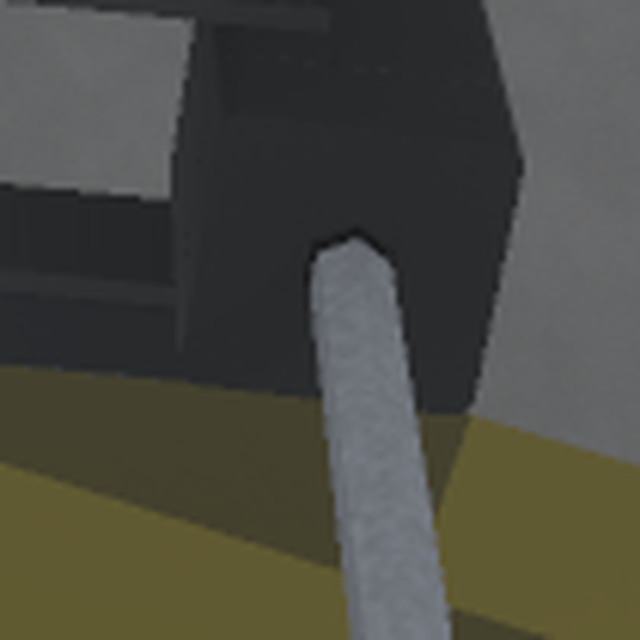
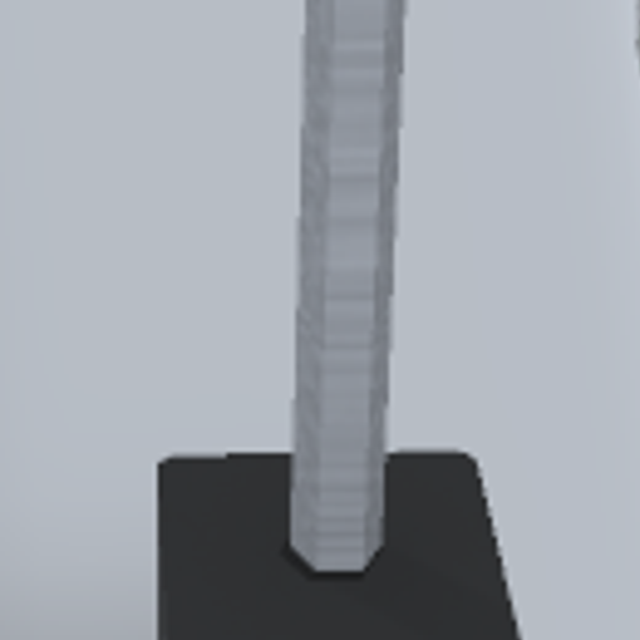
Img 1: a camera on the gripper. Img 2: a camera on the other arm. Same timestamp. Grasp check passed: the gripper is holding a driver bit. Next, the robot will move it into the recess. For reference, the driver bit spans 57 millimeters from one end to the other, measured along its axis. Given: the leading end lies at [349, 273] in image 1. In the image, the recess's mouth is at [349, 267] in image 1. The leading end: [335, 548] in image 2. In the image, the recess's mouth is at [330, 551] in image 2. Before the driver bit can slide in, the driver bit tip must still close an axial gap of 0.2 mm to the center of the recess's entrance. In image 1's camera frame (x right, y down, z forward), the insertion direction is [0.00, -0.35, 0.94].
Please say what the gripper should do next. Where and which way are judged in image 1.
It's lined up and straight, so push it straight in.
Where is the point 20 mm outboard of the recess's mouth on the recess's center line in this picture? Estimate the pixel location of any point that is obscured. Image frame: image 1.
[378, 465]
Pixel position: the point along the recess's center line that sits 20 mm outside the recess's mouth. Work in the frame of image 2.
[340, 254]
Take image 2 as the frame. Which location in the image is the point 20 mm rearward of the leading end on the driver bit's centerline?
[346, 251]
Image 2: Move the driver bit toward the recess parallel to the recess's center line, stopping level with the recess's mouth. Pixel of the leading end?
[335, 550]
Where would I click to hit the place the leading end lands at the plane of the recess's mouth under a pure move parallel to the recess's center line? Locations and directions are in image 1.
[349, 271]
